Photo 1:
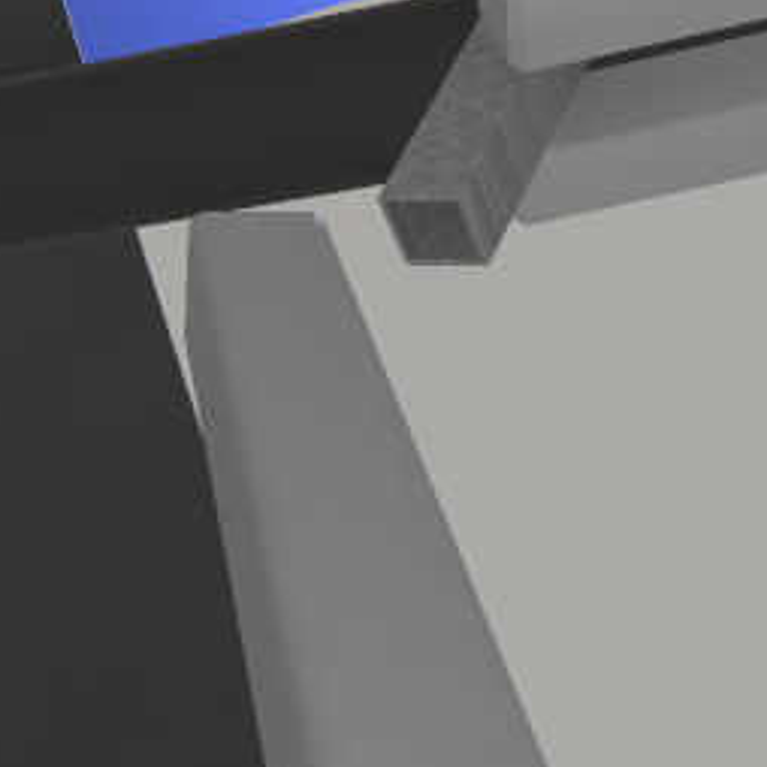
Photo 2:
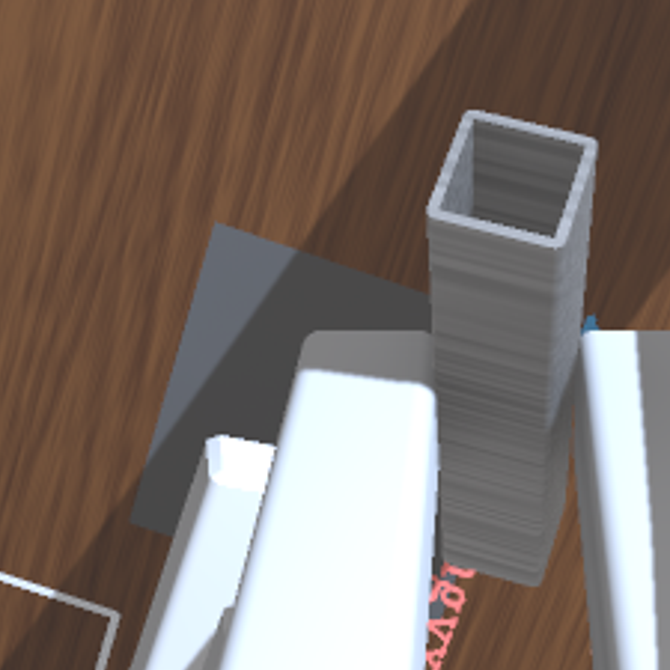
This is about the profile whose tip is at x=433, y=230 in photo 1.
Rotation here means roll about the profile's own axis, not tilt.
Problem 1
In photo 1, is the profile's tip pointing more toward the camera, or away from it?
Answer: toward
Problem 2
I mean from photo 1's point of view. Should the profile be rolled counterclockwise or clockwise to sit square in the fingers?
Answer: clockwise
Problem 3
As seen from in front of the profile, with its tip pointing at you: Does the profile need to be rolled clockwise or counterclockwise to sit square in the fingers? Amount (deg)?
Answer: clockwise, 16.5°
